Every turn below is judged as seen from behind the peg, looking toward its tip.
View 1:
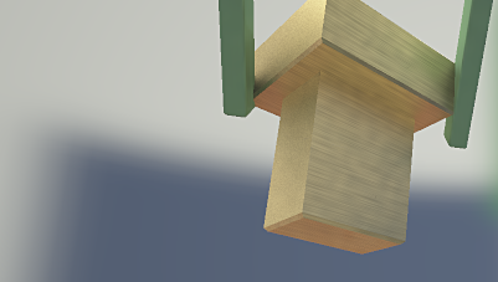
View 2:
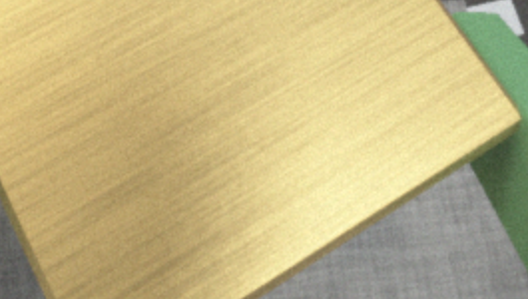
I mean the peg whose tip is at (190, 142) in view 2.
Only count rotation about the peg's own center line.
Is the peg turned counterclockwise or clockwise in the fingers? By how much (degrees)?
counterclockwise, 31.1°
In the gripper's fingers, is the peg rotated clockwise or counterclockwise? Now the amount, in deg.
counterclockwise, 31.1°
